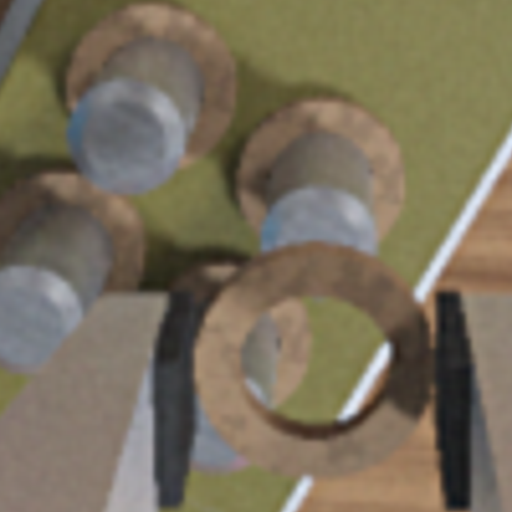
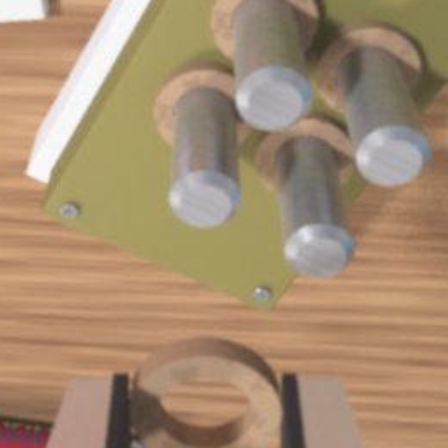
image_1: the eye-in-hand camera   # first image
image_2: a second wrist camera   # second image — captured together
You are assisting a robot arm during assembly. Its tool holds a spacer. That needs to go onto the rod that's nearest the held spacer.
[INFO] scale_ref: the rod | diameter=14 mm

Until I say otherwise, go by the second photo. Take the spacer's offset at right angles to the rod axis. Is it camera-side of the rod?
No.
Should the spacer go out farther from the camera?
No
